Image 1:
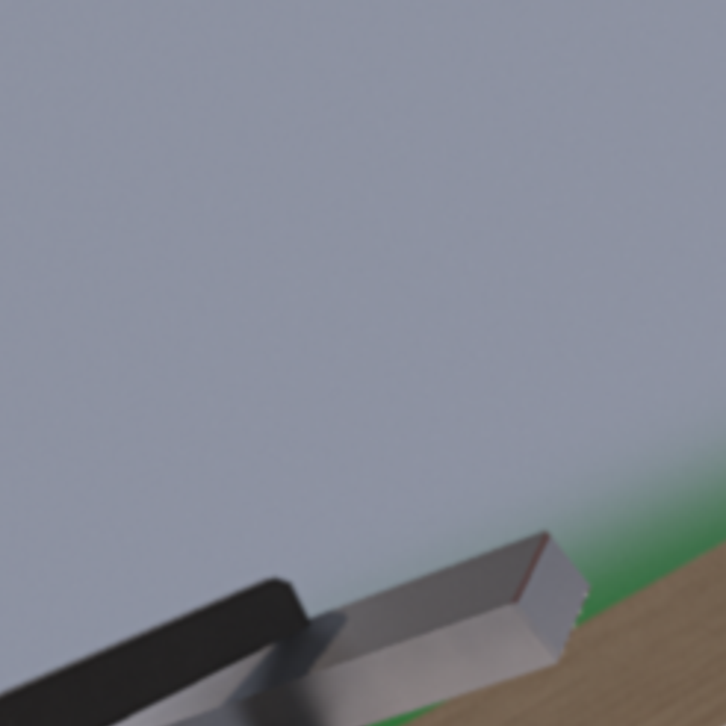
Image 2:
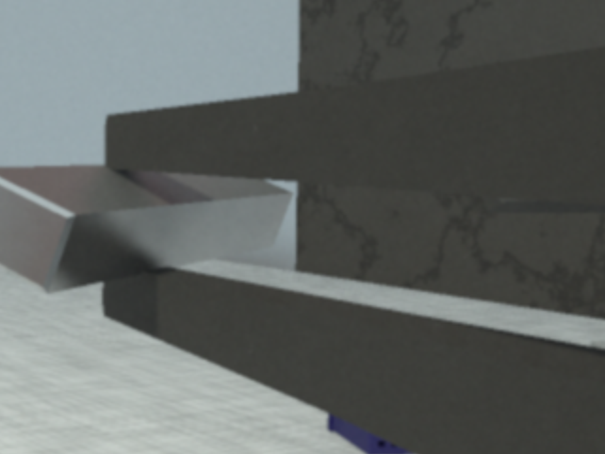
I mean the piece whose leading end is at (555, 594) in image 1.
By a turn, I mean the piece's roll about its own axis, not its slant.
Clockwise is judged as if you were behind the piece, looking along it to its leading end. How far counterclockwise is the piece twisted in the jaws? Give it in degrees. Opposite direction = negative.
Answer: -21
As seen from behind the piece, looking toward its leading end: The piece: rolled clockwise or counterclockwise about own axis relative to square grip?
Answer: clockwise
